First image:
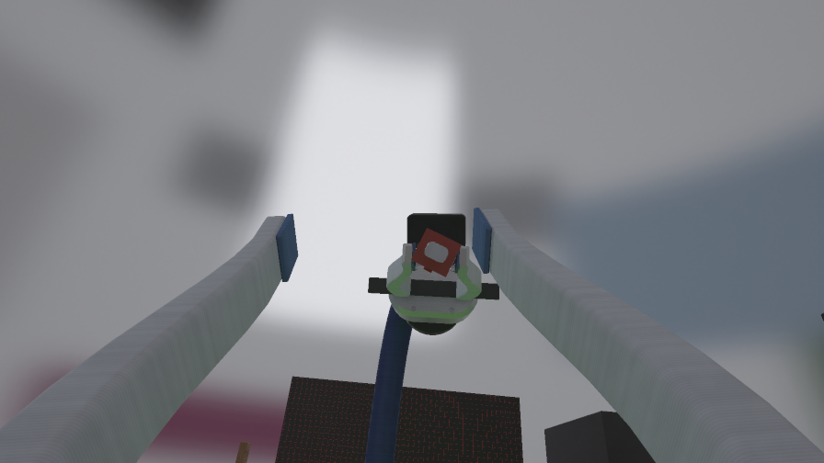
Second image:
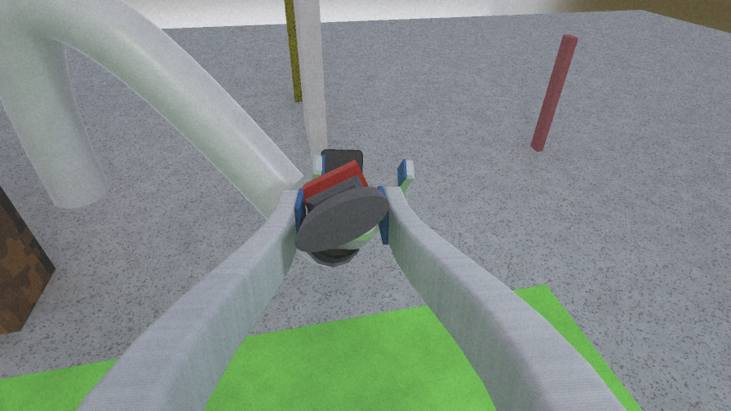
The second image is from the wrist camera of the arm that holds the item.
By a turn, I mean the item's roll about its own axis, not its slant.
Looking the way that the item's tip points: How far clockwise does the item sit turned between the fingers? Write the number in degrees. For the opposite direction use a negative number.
-23.8
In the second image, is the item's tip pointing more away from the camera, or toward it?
Away
